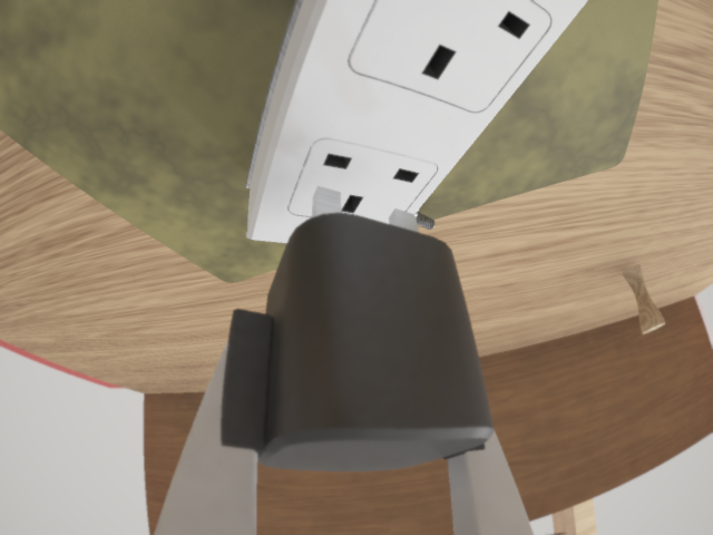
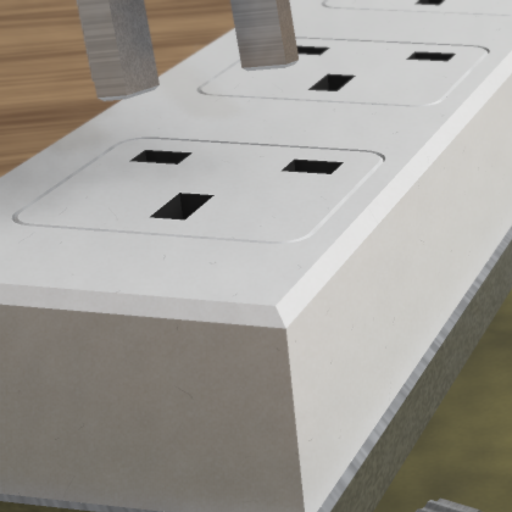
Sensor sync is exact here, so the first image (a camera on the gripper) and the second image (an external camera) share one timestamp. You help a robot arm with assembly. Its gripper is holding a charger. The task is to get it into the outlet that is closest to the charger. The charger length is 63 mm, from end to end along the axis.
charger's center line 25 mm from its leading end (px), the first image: [356, 301]
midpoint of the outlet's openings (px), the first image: [360, 189]
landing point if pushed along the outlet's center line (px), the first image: [346, 191]

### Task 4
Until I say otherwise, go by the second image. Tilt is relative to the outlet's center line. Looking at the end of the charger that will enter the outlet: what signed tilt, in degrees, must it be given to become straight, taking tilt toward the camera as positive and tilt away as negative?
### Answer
-10°

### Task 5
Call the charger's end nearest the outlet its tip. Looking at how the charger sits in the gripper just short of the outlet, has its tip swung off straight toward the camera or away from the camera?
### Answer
Its tip has swung 10° toward the camera.
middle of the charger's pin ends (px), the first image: [352, 227]

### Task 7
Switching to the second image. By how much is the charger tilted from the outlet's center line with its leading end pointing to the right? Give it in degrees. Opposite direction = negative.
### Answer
+3

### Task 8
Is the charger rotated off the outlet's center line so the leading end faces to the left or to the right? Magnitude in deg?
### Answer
right, 3°

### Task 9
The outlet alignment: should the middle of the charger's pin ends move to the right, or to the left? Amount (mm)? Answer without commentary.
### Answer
right, 4.3 mm

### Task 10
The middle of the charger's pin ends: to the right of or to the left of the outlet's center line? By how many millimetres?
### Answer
left, 4.3 mm
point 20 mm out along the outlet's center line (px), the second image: [188, 35]
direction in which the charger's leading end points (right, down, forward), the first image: [-0.05, -0.78, 0.62]
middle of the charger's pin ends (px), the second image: [159, 85]
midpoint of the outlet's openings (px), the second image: [206, 185]
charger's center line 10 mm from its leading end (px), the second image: [145, 5]
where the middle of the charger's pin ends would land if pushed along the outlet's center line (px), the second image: [173, 188]
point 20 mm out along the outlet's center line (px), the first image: [369, 243]

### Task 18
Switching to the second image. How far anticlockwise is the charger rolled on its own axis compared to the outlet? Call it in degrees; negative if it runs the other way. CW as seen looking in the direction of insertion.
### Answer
-2
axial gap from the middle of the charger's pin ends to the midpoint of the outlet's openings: 13.8 mm

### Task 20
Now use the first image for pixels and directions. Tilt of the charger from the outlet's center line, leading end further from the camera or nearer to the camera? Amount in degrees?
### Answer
further, 10°

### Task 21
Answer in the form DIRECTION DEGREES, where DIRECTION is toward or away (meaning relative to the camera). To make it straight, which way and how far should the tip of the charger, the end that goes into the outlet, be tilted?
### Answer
toward 10

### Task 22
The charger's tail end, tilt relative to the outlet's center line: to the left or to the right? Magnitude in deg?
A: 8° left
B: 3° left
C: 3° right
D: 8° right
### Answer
B

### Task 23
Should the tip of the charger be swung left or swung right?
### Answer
It should be swung left.
